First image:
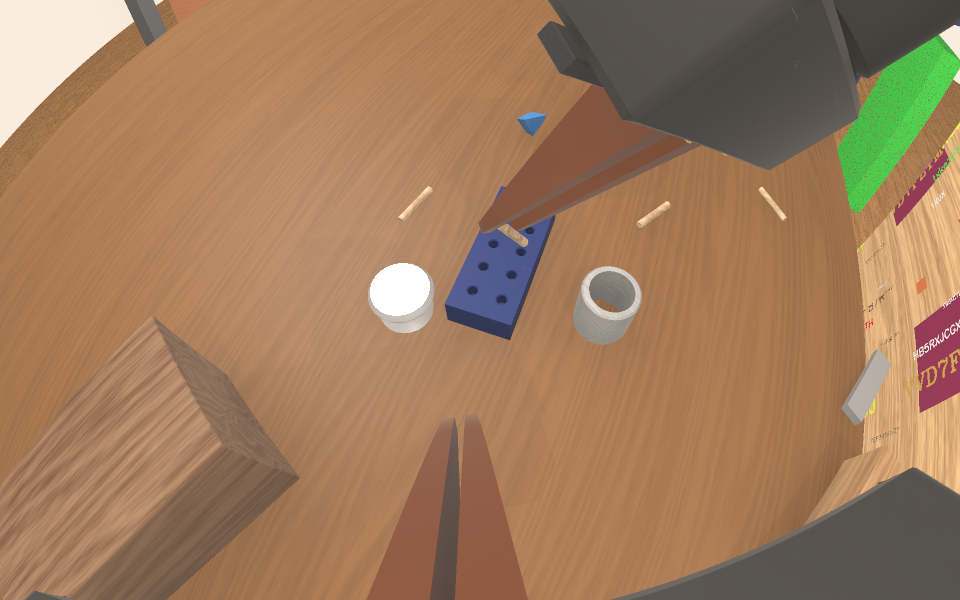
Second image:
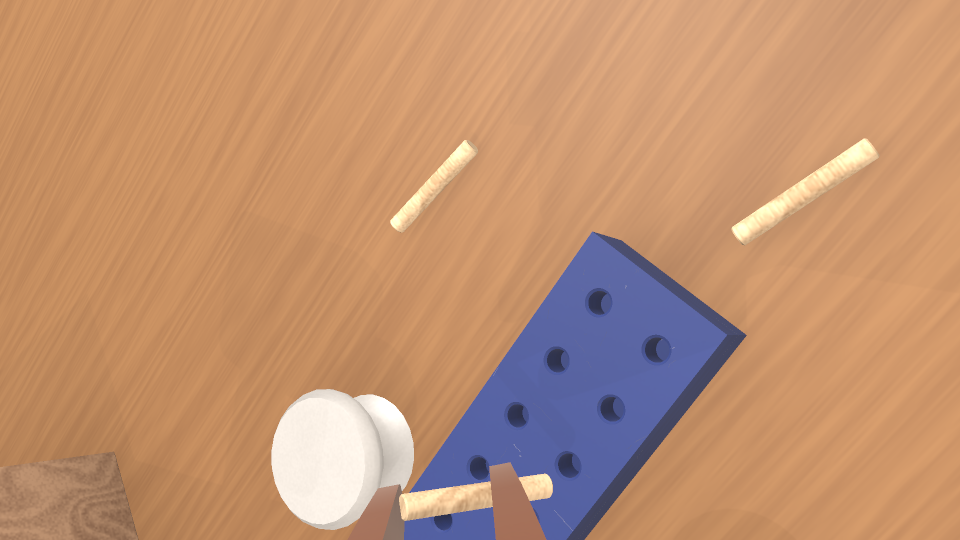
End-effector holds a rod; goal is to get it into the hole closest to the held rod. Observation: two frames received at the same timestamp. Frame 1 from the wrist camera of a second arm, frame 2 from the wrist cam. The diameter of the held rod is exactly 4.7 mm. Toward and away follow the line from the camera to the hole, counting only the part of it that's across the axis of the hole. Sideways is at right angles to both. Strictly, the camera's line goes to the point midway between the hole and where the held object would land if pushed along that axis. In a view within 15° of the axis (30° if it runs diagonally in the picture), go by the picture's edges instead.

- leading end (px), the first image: (524, 242)
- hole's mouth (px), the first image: (521, 251)
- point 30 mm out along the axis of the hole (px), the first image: (523, 214)
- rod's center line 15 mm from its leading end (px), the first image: (510, 232)
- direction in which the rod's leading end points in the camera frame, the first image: [0.53, 0.23, 0.82]
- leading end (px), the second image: (547, 485)
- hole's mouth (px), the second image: (567, 466)
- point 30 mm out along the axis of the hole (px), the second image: (497, 489)
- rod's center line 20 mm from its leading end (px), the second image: (455, 499)
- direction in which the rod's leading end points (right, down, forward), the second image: [0.89, 0.00, 0.45]
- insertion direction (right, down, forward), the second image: [0.51, 0.08, 0.86]
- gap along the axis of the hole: 10.5 mm
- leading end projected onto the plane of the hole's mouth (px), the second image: (569, 477)
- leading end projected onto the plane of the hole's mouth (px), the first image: (523, 254)
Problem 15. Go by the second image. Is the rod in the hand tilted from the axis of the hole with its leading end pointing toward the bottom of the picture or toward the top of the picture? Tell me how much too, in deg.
down, 9°
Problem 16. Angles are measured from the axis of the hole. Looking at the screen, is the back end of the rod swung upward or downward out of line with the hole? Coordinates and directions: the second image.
upward
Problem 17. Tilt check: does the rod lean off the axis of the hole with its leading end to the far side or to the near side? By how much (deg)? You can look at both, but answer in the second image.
near side, 32°
